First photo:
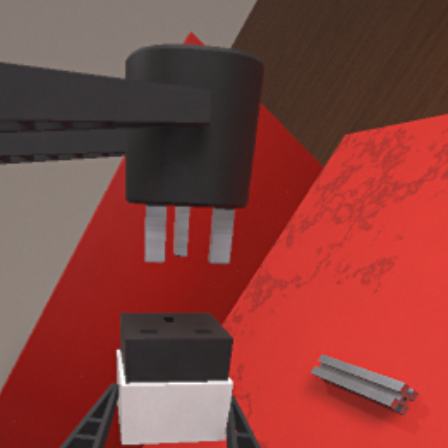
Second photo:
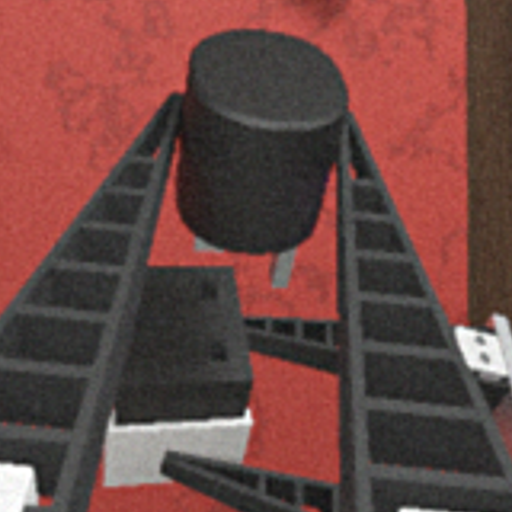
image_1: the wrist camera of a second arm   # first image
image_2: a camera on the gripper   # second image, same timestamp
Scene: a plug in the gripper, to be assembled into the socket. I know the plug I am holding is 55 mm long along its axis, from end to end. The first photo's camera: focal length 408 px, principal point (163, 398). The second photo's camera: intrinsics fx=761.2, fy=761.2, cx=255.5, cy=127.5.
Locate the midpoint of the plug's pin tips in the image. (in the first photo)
(182, 258)

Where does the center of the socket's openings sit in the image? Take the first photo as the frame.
(172, 324)

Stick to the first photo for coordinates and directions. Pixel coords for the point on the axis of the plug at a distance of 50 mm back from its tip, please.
(193, 85)

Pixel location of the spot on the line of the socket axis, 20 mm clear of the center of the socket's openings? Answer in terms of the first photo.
(175, 275)

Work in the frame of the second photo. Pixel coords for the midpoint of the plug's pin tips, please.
(236, 248)

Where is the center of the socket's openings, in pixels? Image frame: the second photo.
(180, 319)

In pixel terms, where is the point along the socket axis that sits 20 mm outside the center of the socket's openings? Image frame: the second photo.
(187, 270)

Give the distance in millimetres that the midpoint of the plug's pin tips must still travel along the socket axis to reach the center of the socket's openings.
28.1 mm

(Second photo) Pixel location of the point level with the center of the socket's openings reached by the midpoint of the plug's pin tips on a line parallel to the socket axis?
(223, 318)

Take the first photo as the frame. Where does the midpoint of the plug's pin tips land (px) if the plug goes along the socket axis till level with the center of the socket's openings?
(177, 333)

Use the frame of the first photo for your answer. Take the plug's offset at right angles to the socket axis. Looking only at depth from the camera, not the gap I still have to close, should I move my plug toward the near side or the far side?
Toward the far side.

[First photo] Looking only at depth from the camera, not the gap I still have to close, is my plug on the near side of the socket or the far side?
It's on the near side.

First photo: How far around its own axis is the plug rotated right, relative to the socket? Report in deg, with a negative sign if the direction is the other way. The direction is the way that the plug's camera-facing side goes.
-2

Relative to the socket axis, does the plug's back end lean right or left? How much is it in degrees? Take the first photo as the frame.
0 degrees

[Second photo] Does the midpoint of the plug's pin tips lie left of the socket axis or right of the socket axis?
Right

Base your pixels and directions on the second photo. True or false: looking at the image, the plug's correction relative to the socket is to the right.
False

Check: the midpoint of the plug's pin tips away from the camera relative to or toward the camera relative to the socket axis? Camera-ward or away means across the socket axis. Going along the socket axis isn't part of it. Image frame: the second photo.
Away

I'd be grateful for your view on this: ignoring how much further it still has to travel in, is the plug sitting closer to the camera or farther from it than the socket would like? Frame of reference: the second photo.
farther

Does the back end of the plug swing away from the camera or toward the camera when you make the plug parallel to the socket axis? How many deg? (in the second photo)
0 degrees
